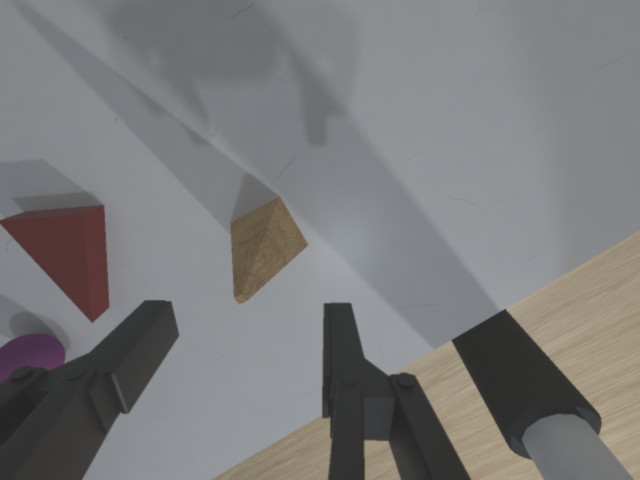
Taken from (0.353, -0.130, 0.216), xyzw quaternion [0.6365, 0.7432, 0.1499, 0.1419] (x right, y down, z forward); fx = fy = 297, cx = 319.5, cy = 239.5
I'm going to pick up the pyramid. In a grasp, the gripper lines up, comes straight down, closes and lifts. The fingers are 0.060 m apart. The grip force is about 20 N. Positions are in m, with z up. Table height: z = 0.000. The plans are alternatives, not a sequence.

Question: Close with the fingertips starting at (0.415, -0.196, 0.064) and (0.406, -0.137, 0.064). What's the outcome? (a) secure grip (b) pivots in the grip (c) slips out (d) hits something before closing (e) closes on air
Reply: e

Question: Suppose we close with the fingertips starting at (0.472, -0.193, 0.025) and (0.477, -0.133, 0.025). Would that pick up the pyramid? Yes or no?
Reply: No

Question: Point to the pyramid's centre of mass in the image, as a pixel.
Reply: (264, 247)

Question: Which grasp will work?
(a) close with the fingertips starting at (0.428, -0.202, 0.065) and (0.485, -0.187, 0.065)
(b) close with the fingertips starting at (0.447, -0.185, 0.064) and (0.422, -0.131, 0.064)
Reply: (b)

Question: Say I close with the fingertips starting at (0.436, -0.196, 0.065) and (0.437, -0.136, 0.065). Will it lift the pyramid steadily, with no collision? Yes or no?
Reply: No

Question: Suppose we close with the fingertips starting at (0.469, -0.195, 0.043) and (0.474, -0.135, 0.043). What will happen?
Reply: A finger catches its edge, and pushes it aside.

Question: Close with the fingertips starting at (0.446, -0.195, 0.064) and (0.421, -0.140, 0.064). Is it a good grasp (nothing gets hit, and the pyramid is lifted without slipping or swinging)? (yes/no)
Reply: no
